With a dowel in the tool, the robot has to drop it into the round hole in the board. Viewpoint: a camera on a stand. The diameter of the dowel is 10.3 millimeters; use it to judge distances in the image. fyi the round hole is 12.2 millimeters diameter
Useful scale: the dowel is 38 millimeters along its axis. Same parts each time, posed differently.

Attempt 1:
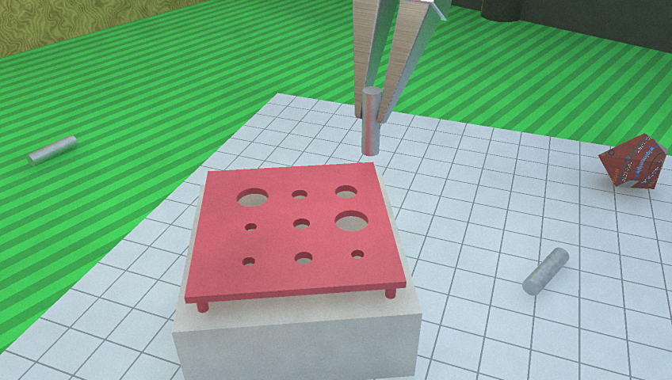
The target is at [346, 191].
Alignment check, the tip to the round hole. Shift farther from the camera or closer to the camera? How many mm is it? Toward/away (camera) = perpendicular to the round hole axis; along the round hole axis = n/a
29 mm closer
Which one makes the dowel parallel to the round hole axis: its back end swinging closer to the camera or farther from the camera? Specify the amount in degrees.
0°
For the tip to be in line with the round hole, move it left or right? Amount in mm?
13 mm left
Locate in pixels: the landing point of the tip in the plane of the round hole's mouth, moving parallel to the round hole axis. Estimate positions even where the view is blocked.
[369, 162]

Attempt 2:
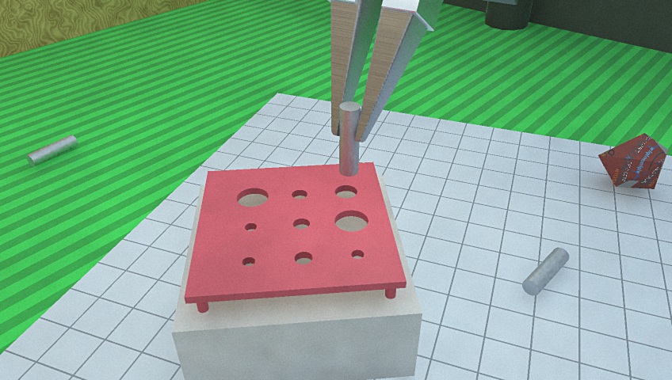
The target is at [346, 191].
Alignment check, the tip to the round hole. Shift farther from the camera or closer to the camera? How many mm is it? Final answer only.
3 mm closer
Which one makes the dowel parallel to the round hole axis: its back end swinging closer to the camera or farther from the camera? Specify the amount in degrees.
0°
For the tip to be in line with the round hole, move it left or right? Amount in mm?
1 mm left
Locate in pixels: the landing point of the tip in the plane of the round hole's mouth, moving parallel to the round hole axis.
[348, 188]

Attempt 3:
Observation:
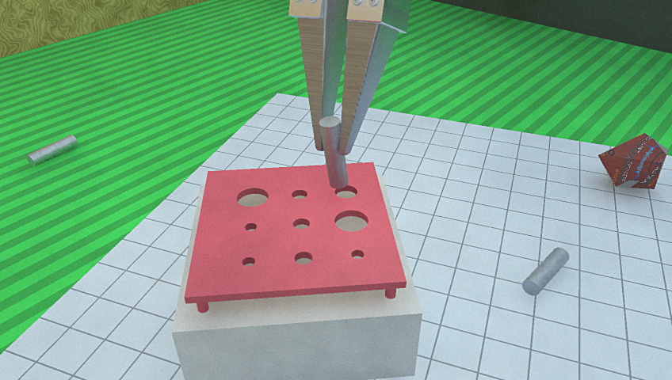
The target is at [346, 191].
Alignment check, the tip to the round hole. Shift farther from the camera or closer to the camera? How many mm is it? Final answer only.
1 mm farther
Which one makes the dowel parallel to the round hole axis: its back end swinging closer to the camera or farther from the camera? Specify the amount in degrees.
4° farther
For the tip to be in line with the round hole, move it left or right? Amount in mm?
4 mm right
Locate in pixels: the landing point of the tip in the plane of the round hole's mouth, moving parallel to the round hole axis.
[339, 192]

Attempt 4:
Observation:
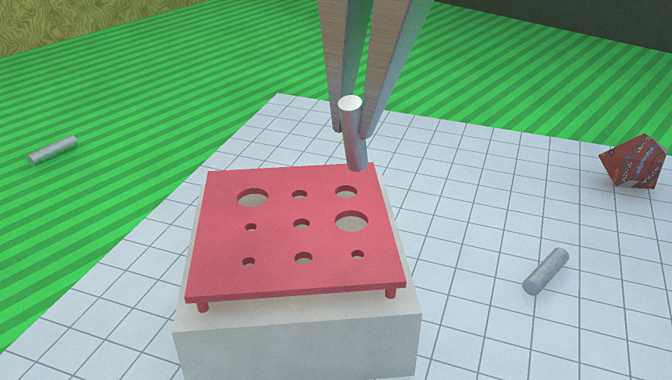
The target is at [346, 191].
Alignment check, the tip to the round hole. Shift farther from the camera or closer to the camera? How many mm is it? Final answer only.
18 mm farther
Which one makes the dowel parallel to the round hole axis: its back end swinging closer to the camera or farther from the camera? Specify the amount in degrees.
14° farther
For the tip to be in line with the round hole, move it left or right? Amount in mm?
6 mm left
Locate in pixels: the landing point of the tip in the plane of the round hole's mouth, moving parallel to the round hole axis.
[356, 211]
